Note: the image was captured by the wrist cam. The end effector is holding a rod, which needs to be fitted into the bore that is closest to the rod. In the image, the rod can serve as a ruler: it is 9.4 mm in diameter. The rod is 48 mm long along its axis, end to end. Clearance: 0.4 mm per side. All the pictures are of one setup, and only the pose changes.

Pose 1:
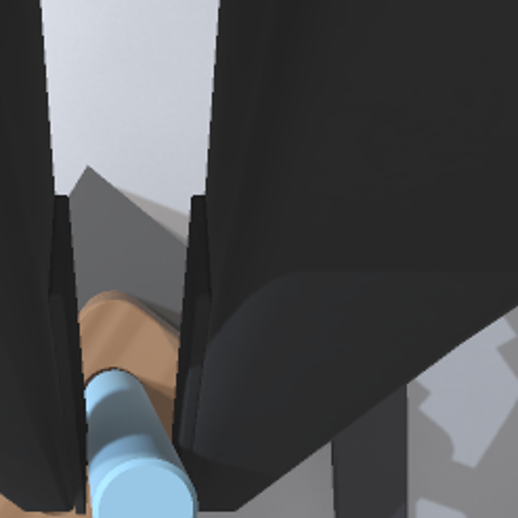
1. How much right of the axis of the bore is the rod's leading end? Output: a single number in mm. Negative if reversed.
0.2
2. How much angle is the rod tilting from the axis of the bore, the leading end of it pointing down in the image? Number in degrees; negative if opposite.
0.1

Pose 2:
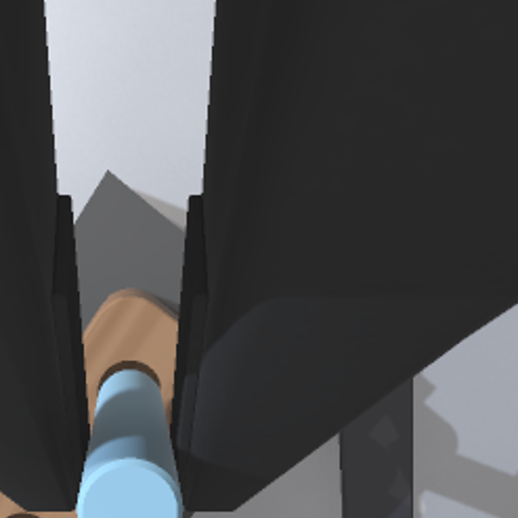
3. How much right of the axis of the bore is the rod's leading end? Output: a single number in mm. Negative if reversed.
0.0
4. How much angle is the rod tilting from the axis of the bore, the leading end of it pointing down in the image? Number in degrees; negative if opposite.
0.0

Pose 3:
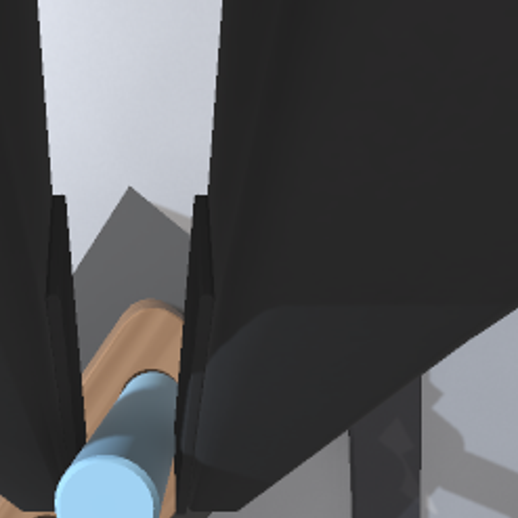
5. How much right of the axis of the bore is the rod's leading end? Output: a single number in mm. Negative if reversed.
0.0
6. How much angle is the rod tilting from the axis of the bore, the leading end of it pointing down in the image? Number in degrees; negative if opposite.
0.6

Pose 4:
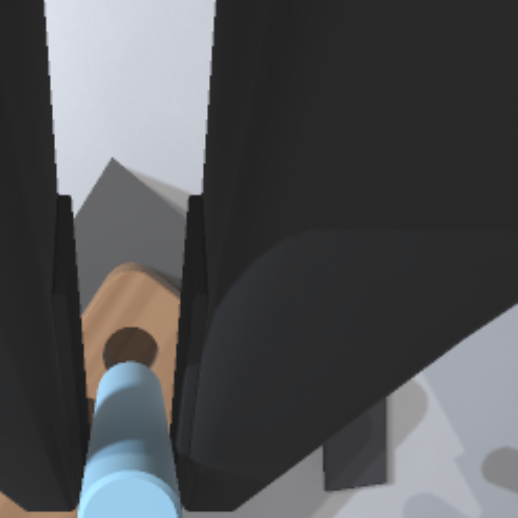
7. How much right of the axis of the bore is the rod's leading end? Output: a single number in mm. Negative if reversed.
-0.2
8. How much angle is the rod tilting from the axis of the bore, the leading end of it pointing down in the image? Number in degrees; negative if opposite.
-0.3

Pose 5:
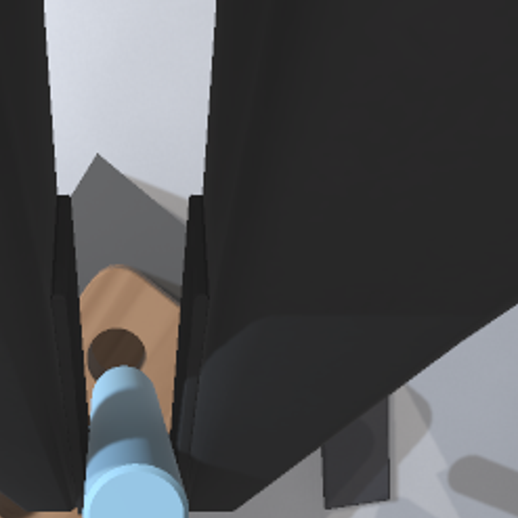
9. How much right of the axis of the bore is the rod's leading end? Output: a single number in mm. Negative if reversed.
1.4
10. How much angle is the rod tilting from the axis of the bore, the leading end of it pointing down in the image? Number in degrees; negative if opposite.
-1.2

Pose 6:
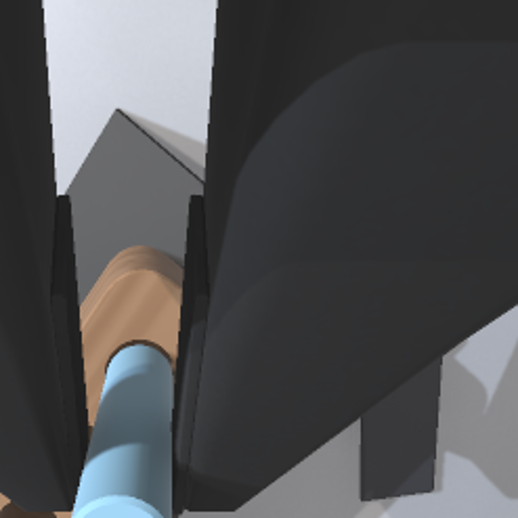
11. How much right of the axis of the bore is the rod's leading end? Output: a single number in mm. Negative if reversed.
0.0

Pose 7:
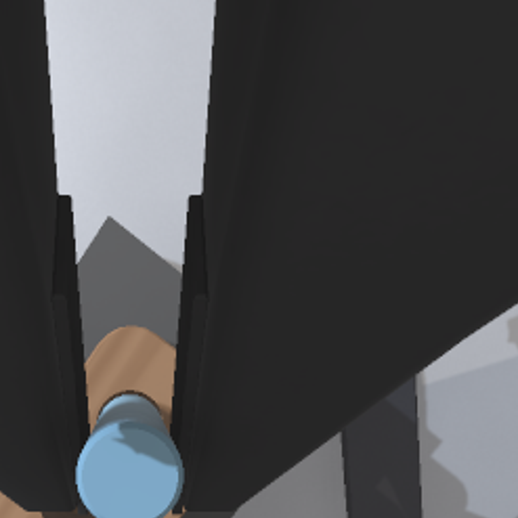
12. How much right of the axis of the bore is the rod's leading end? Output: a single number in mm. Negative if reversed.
0.0
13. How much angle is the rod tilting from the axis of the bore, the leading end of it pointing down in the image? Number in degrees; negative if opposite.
-0.1
